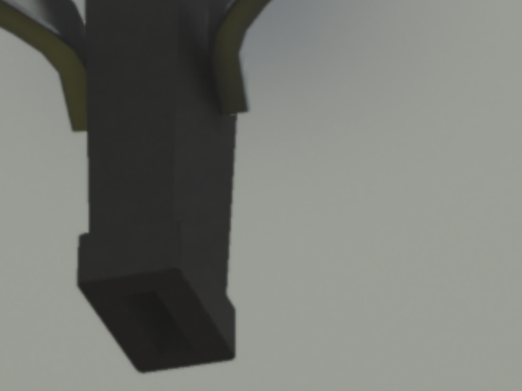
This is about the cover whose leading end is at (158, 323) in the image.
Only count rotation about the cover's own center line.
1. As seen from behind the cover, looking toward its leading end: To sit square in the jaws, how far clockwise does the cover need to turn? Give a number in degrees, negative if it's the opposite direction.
-11
